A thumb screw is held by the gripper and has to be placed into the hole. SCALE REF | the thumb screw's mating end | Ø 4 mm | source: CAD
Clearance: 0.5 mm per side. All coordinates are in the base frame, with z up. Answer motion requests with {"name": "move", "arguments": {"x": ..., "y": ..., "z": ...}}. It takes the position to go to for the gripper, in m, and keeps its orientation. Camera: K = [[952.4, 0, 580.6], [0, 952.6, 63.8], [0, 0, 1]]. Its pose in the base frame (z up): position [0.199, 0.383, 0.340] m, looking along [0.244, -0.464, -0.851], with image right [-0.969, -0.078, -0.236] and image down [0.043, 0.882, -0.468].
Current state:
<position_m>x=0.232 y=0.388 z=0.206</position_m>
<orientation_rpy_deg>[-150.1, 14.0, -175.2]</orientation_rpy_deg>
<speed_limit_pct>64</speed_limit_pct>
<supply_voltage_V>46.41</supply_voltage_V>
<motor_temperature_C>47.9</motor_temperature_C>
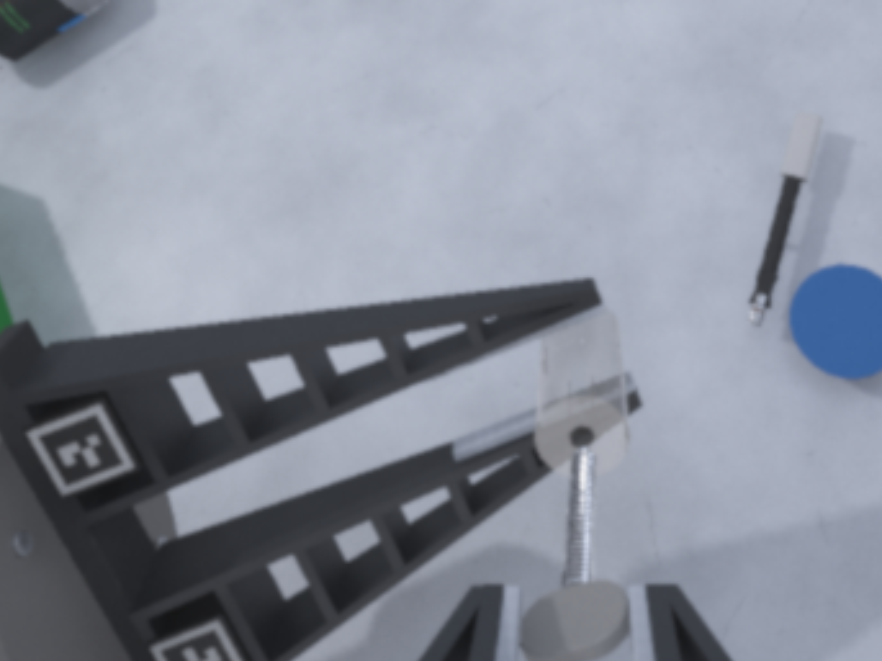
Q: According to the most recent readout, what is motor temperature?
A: 47.9 C

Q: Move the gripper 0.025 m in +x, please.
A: {"name": "move", "arguments": {"x": 0.257, "y": 0.388, "z": 0.206}}
